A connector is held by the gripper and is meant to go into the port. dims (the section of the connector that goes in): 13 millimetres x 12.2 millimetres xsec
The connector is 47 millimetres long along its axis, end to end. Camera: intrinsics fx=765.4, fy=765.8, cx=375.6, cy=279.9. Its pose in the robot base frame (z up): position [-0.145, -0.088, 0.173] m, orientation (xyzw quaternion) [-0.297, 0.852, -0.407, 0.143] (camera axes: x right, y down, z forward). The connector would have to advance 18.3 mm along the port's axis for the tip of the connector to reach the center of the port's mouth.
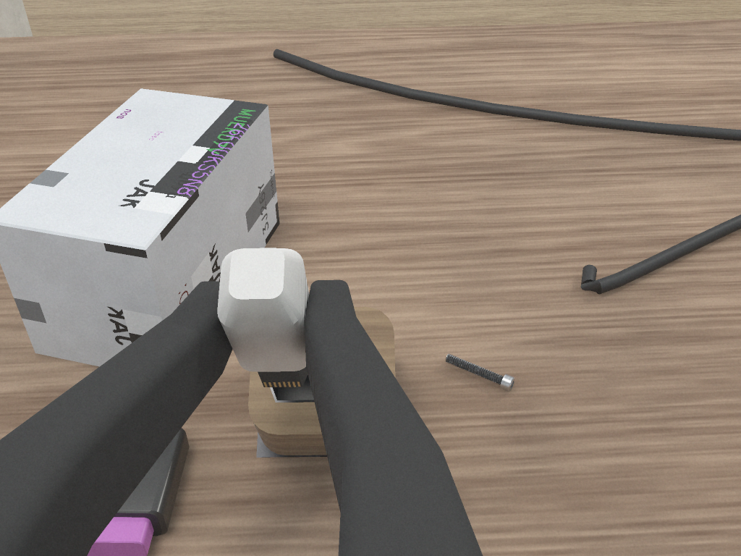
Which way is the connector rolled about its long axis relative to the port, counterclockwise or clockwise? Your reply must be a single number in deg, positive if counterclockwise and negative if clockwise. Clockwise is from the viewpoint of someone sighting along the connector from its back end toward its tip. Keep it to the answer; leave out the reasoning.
0
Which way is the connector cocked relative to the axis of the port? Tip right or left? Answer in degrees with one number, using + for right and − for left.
0
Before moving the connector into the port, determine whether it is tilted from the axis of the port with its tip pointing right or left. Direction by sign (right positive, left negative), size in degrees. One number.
0
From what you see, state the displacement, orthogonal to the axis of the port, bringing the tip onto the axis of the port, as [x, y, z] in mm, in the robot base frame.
[0.8, -2.9, 1.3]
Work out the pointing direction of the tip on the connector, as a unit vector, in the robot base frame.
[0.26, -0.32, -0.91]
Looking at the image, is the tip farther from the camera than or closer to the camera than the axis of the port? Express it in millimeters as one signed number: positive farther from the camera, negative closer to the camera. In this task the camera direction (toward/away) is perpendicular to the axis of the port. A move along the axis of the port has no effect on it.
-2.5
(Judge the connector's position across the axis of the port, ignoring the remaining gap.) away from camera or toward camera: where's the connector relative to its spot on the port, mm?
toward camera, 2.5 mm
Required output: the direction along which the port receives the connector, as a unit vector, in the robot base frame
[0.26, -0.32, -0.91]
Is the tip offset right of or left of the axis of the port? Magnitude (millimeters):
2.0 mm left
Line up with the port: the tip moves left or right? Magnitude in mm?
2.0 mm right
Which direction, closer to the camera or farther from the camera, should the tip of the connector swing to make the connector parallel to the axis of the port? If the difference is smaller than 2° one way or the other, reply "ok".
ok
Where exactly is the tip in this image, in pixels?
[284, 363]
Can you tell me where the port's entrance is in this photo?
[296, 376]
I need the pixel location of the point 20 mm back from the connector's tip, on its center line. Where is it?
[274, 330]
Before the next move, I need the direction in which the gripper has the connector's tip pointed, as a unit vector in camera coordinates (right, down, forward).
[0.00, 0.45, 0.89]
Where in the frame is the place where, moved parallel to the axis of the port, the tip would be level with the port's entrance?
[291, 387]
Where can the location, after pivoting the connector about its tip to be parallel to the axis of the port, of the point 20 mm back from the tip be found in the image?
[274, 331]
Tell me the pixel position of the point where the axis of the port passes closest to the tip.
[289, 351]
